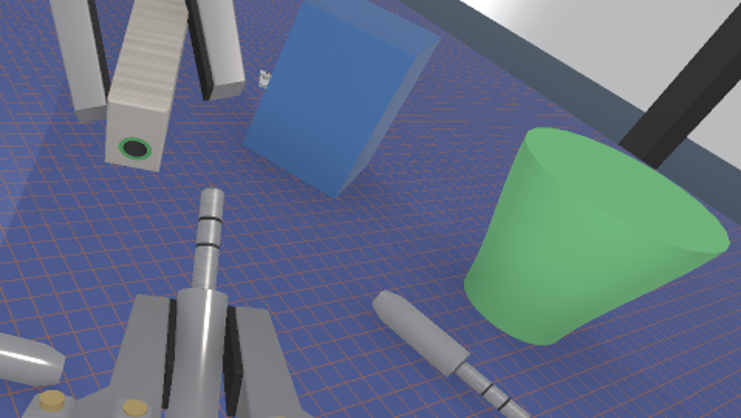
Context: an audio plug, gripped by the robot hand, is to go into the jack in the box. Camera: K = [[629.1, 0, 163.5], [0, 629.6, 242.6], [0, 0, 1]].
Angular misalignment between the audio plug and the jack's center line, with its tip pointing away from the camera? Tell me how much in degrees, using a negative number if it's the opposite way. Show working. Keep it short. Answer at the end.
If it were straight, the audio plug would be seen about 52° from end-on
It's seen about 66° from end-on
Its back end leans 66 - 52 = 14° farther from the camera, so its tip points closer to the camera
Answer: -14

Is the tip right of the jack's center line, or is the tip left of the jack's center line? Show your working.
Tip at (213, 190), jack at (135, 148)
Gap along the axis ≈ 5.5 mm
Pushed straight in, it lands at (215, 174)
Its miss has a component of 83.4 px right
Scale that way ≈ 3.58 px/mm
Offset = 83.4 / 3.58 = 23.3 mm
Answer: Right

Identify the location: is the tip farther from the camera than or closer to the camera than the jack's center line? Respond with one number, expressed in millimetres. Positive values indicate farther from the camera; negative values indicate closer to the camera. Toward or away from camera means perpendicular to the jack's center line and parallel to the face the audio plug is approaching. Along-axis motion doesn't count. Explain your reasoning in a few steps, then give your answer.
Tip at (213, 190), jack at (135, 148)
Gap along the axis ≈ 5.5 mm
Pushed straight in, it lands at (215, 174)
Its miss has a component of 11.1 px farther from the camera
Scale that way ≈ 2.31 px/mm
Offset = 11.1 / 2.31 = 4.8 mm
Answer: 4.8

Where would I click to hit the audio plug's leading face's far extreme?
(211, 193)

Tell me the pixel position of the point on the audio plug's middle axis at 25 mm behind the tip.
(204, 276)

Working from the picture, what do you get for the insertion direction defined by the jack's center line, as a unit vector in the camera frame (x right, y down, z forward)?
[0.15, -0.83, 0.54]

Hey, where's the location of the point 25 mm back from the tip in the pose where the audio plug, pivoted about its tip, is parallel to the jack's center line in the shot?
(202, 266)
